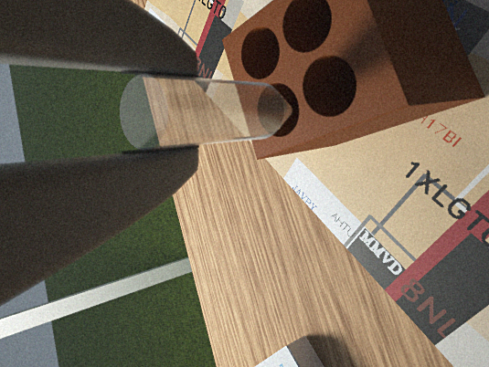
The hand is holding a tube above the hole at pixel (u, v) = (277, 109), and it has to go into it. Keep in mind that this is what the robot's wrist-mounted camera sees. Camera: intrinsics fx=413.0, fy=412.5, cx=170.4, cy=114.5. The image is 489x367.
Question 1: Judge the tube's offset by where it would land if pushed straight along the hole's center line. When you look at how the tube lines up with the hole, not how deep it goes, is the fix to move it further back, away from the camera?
Yes
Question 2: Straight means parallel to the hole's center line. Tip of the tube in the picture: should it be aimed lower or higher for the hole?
higher
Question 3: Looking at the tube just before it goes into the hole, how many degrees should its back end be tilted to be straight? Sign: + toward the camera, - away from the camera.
-10°
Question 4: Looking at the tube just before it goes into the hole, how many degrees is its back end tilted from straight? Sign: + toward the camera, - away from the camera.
+10°
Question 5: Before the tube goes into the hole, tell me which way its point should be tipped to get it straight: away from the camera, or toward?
Toward
